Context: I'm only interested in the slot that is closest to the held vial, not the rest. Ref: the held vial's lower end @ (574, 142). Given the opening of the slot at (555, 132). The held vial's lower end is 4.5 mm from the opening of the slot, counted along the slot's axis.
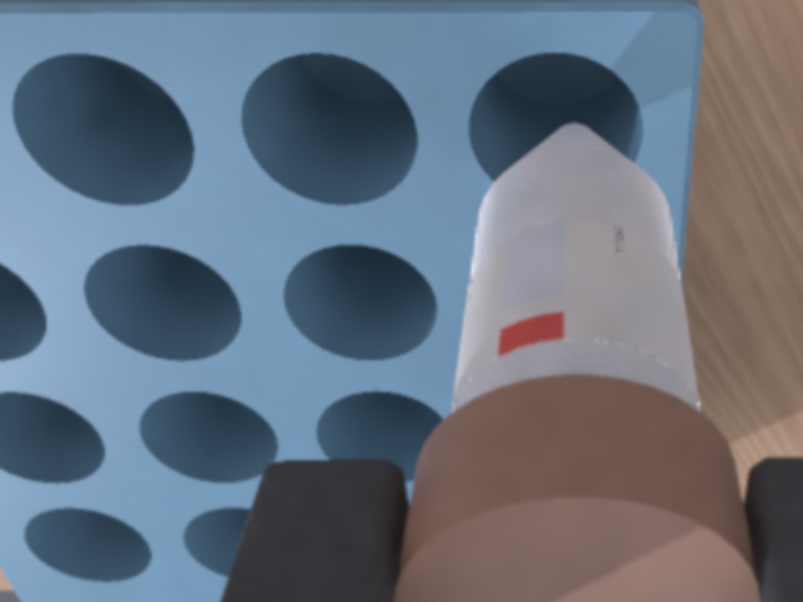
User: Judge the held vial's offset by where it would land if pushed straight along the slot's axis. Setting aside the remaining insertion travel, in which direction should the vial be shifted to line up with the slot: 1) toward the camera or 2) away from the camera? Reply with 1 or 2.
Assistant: 2

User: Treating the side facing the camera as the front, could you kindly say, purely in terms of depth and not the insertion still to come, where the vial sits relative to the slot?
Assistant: In front of it

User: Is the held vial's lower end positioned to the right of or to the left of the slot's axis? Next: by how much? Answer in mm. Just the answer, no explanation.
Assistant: 3.0 mm right

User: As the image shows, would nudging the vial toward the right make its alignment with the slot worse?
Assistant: Yes

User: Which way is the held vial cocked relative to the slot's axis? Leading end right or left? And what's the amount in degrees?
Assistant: 0.0°
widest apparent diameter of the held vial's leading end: 42 px
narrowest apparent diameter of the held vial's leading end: 36 px
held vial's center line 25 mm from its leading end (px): (574, 233)
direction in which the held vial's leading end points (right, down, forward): [0.00, -0.60, 0.80]
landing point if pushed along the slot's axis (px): (574, 128)
